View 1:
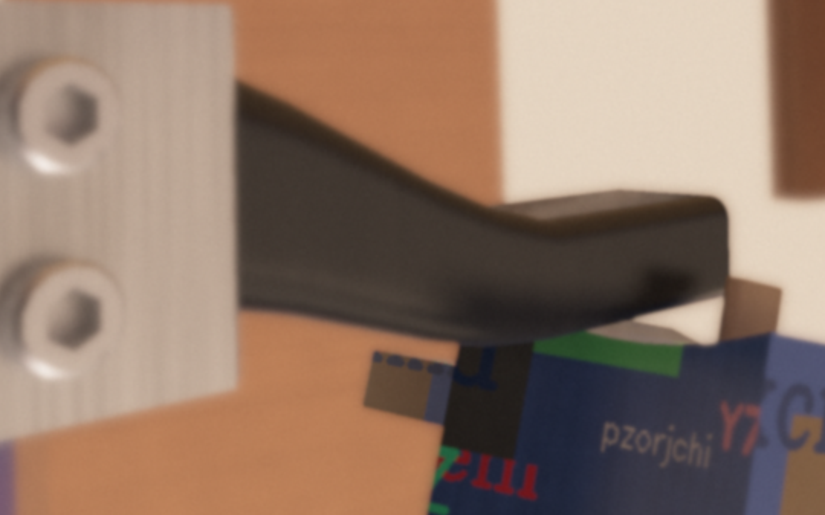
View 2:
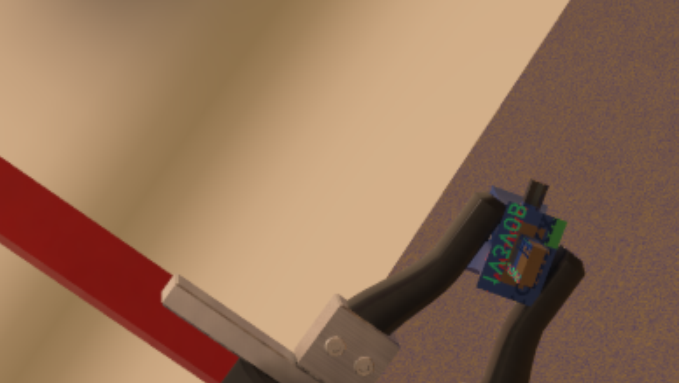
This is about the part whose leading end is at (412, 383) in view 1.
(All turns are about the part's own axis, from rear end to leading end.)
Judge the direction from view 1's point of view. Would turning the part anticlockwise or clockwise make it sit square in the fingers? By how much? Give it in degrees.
Anticlockwise, 15.9°
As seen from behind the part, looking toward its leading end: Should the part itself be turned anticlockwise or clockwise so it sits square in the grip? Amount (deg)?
Anticlockwise, 15.9°
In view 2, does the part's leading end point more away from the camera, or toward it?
Toward
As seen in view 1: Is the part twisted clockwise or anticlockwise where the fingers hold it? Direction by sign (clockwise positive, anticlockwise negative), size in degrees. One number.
+15.9
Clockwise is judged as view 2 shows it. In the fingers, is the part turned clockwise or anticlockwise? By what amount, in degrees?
Anticlockwise, 15.9°
